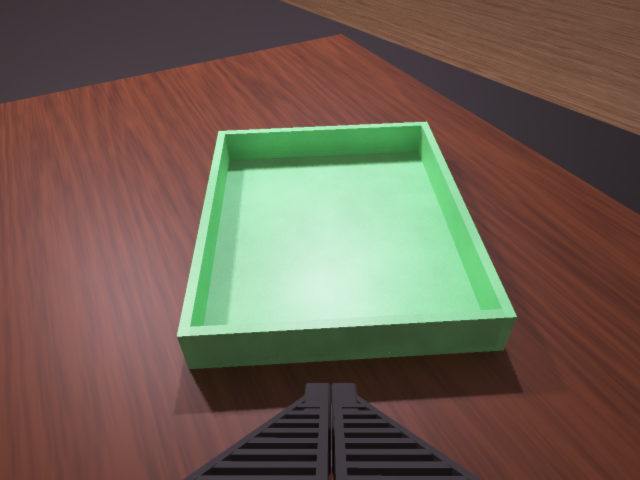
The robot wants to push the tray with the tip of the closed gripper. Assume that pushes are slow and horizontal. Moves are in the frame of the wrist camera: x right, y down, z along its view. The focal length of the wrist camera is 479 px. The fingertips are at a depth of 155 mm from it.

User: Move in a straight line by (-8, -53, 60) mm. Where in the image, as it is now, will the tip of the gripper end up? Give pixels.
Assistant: (309, 238)

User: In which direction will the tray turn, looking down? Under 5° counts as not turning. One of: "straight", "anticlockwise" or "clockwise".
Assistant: clockwise
